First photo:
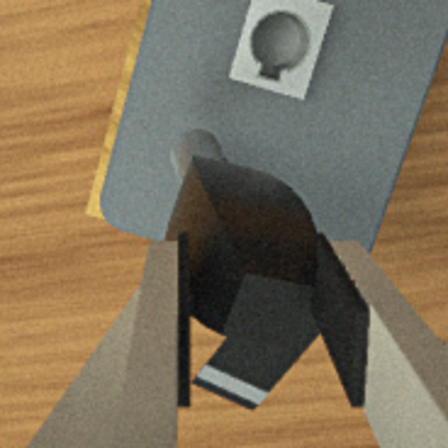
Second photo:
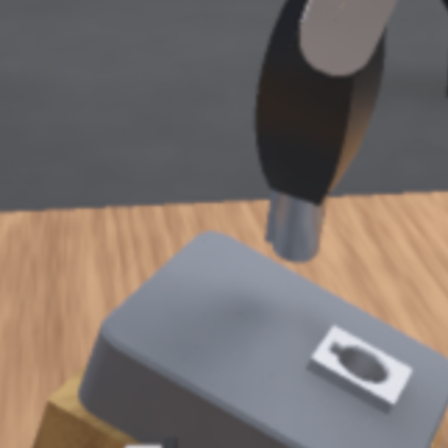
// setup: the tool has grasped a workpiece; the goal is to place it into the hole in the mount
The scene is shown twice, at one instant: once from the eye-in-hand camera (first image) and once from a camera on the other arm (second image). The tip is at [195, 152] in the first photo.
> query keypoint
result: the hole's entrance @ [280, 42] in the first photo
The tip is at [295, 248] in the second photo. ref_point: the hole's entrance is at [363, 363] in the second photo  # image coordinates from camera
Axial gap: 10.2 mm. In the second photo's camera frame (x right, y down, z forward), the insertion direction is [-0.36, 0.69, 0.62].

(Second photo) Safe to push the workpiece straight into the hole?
No. Swing the workpiece's back end 12° right and 13° away from the camera, pivoting on its tip. Shift the workpiece 24 mm right and 13 mm towards the camera. Then slide it straight in.
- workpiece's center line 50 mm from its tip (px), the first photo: [252, 278]
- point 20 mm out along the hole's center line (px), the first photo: [291, 46]
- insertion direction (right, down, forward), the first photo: [0.00, -0.29, 0.96]
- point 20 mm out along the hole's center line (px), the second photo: [404, 288]
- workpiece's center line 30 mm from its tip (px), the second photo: [314, 126]
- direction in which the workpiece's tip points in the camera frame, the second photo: [-0.10, 0.63, 0.77]
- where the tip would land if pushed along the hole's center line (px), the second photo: [277, 286]
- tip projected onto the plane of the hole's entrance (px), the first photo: [194, 144]
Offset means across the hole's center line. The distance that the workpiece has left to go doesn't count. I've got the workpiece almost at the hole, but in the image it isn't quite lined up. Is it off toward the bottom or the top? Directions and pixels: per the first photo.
bottom
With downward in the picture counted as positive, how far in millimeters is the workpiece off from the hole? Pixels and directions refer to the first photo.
+21 mm
